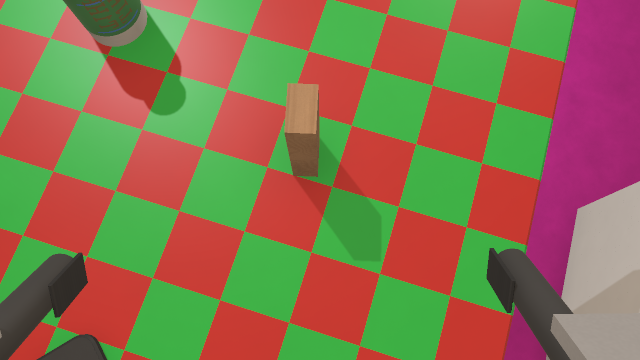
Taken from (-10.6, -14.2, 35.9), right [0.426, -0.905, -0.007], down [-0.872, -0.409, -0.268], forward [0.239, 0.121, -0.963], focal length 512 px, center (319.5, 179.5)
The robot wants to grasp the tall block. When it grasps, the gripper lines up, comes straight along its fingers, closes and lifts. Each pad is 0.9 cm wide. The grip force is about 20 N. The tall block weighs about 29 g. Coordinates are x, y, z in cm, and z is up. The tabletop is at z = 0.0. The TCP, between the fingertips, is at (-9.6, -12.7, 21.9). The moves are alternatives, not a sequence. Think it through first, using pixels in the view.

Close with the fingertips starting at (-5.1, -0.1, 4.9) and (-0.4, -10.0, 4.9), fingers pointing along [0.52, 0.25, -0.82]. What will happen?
Open fingertips: (160, 145) and (330, 143)
Their height above the table: 4.9 cm
Way in: clear.
The fingers overlap it by 2.0 cm from their tips.
They meet a corner or a slope.
That's too steep for friction to hold.
Answer: It slips out as the fingers close.

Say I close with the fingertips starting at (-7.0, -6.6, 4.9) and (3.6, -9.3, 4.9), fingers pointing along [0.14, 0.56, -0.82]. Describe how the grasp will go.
Open fingertips: (237, 213) and (347, 88)
Their height above the table: 4.9 cm
Way in: clear.
The fingers overlap it by 3.0 cm from their tips.
They meet a corner or a slope.
That's too steep for friction to hold.
Answer: It slips out as the fingers close.

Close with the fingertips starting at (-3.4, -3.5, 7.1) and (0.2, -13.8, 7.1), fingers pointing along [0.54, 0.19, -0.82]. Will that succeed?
Open fingertips: (212, 130) and (394, 148)
Their height above the table: 7.1 cm
Way in: clear.
The fingers overlap it by 1.2 cm from their tips.
Width at the pads: 1.7 cm
Once gripped, the pads press on it head-on.
Weight: about 29 g
Center of mass: (304, 135)
The pads can hold that.
Answer: Yes.

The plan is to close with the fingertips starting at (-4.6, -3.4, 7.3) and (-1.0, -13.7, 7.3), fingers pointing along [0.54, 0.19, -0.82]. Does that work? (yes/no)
Open fingertips: (200, 146) and (385, 164)
Their height above the table: 7.3 cm
Way in: clear.
Between the pads: nothing. They close 0.5 cm to the side of it.
Answer: no

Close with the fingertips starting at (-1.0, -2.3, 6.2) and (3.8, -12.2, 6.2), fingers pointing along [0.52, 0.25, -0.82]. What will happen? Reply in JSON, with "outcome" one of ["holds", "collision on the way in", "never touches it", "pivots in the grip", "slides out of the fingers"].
Open fingertips: (217, 96) and (390, 94)
Their height above the table: 6.2 cm
Way in: clear.
The fingers overlap it by 3.5 cm from their tips.
Width at the pads: 1.7 cm
Once gripped, the pads press on it head-on.
Weight: about 29 g
Center of mass: (304, 135)
The pads can hold that.
Answer: {"outcome": "holds"}

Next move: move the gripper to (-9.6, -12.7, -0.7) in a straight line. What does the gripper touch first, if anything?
Path of the gripper's tip: (286, 265) to (309, 300)
Height above the table: 21.9 cm to -0.7 cm
After 21.7 cm, a finger hits the table at (227, 306).
Answer: The table
